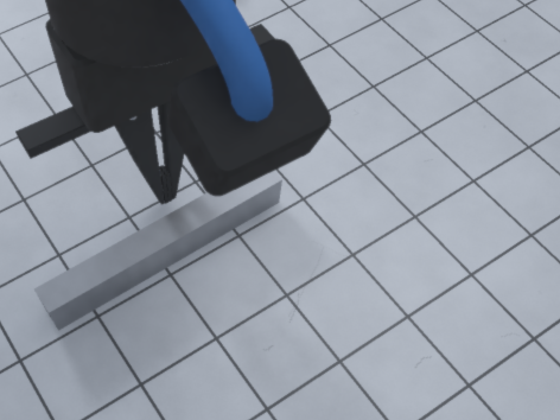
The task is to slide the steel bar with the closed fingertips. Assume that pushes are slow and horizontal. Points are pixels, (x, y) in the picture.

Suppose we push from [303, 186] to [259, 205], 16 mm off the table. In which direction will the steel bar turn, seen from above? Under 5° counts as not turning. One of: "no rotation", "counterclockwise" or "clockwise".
no rotation
